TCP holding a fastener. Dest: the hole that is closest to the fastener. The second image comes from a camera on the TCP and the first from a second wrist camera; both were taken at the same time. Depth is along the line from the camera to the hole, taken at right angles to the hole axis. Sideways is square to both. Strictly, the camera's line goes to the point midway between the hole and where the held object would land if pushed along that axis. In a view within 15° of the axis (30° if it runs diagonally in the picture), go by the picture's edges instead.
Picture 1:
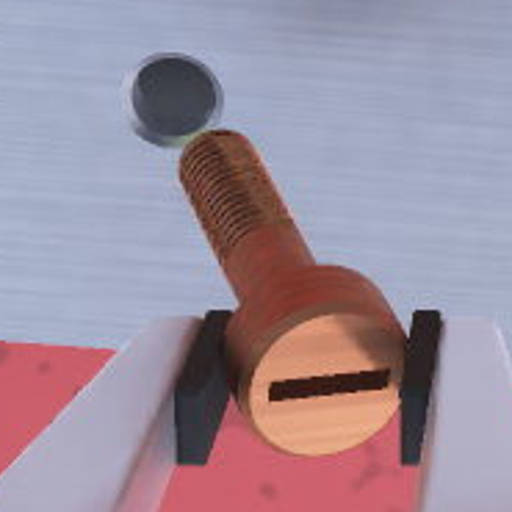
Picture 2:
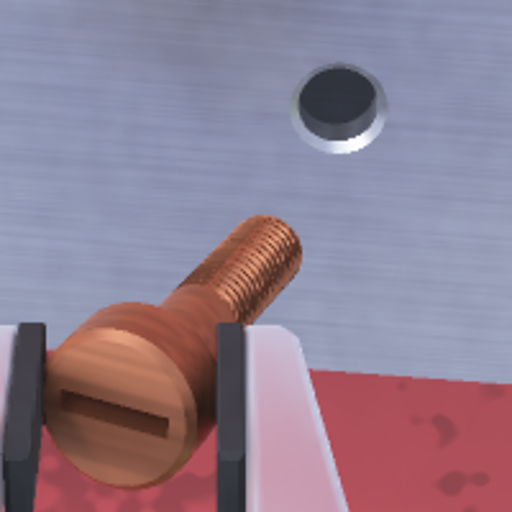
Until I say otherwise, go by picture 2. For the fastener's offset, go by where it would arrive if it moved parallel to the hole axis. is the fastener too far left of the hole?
yes
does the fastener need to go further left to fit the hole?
no
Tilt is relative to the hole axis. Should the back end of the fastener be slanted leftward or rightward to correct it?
It should be slanted rightward.
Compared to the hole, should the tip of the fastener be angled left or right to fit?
Left.
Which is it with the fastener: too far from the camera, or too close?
Too far from the camera, 2.4 mm.
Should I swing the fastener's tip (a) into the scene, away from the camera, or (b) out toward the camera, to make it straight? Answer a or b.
b
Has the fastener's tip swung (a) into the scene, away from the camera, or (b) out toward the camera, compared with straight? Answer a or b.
a
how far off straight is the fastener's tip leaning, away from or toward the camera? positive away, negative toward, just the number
+8°
